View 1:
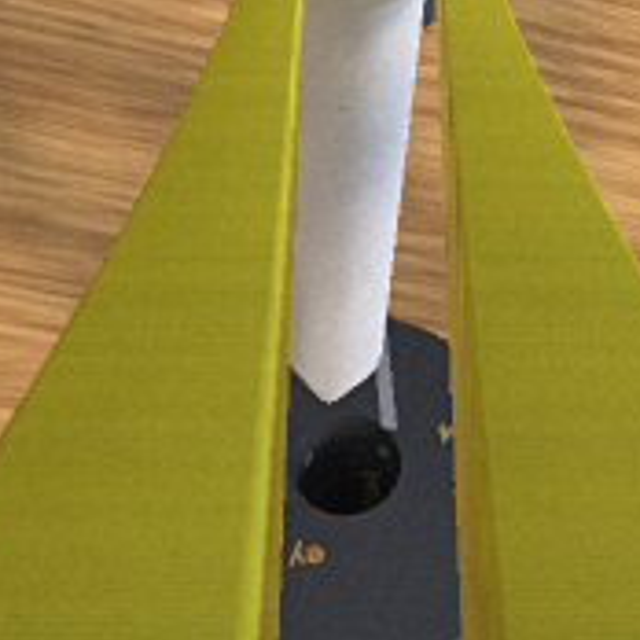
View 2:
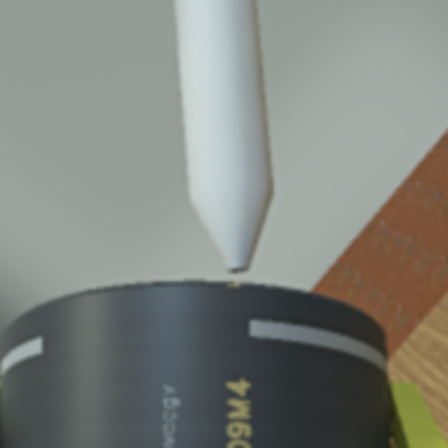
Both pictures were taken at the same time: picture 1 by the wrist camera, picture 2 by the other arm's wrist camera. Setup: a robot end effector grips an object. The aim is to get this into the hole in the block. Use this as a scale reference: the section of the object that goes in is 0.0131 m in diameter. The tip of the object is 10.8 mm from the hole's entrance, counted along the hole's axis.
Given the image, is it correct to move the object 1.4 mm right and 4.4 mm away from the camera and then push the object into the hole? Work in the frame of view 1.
Not yet. That move goes the wrong way. Tilt the object's tail end 6° left and 4° away from the camera, pivoting on its tip. Shift the object 1.4 mm right and 4.4 mm toward the camera. Then push it straight in.
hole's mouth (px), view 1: [346, 464]
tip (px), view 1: [329, 391]
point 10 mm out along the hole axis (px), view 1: [342, 421]
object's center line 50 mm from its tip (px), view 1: [348, 163]
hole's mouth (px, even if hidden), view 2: [210, 335]
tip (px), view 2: [238, 270]
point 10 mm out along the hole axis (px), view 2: [209, 272]
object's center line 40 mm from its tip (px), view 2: [217, 28]
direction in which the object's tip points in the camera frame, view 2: [0.07, 0.98, -0.21]
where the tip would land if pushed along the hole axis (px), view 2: [239, 338]
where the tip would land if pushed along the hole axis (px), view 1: [333, 436]
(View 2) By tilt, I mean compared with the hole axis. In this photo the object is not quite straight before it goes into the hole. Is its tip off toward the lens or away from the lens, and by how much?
Away from the lens, 6°
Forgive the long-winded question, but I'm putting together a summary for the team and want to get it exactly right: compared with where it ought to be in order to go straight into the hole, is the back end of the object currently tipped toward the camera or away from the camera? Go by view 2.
Toward
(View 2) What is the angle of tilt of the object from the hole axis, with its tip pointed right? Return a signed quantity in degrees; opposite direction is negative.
+4
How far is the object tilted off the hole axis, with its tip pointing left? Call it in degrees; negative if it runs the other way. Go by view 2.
-4
